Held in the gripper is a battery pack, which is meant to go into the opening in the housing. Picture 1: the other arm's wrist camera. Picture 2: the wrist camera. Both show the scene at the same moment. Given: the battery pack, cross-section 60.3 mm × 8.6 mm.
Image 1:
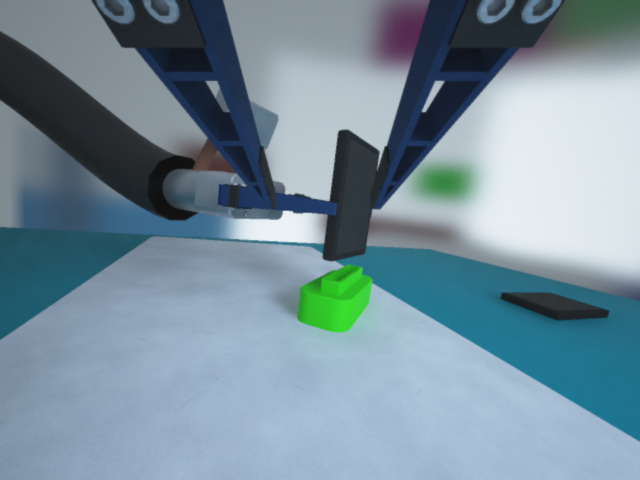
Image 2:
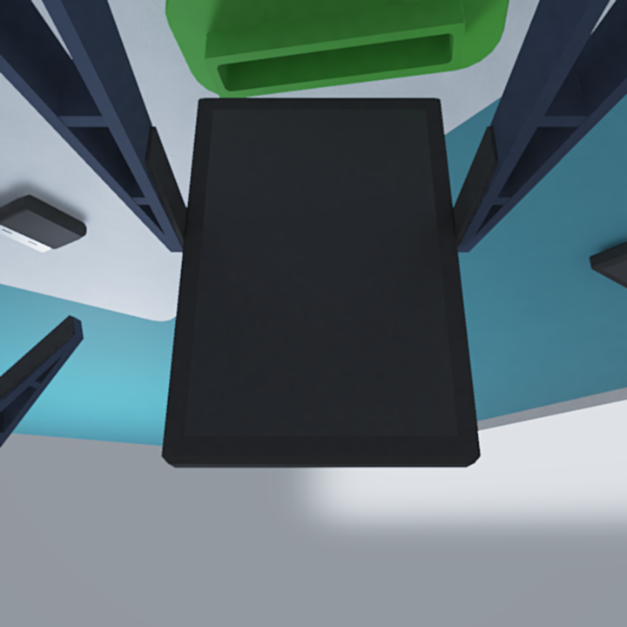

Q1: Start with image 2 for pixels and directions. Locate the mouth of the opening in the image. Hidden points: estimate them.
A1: [333, 64]
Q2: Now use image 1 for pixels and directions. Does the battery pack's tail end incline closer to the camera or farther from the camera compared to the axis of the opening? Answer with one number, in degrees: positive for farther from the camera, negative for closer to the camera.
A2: 0.0
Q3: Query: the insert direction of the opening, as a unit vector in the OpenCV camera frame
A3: [-0.12, 0.98, 0.13]
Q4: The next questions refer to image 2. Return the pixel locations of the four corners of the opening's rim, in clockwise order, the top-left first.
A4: [215, 65], [454, 32], [451, 63], [226, 92]
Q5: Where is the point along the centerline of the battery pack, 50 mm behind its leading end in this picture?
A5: [320, 284]
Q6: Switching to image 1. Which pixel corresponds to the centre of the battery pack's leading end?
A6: [345, 256]
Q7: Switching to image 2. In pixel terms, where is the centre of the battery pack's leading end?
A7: [319, 106]
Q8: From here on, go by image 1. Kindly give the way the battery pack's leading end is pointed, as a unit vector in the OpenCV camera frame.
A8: [-0.12, 0.98, 0.13]
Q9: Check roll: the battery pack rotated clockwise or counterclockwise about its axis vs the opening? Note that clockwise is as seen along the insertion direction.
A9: clockwise
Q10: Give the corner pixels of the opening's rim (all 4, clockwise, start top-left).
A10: [325, 278], [349, 265], [359, 267], [338, 281]
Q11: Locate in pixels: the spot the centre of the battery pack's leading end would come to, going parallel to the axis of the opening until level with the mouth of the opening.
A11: [343, 273]
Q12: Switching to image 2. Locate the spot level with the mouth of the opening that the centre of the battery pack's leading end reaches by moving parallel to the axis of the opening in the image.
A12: [319, 66]
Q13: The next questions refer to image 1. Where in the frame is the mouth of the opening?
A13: [344, 272]
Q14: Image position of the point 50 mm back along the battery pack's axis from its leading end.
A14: [354, 193]
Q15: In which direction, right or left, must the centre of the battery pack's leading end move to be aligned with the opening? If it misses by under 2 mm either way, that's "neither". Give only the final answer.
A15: neither
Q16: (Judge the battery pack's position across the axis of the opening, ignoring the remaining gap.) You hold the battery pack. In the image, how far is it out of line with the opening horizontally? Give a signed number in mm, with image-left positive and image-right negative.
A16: +0.8 mm
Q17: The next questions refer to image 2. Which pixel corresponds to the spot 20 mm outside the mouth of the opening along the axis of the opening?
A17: [334, 124]
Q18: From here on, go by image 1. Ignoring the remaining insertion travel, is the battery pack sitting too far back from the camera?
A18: No.
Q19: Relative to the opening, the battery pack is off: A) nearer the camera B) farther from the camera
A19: A
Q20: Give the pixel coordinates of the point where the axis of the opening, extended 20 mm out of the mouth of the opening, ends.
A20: [348, 248]
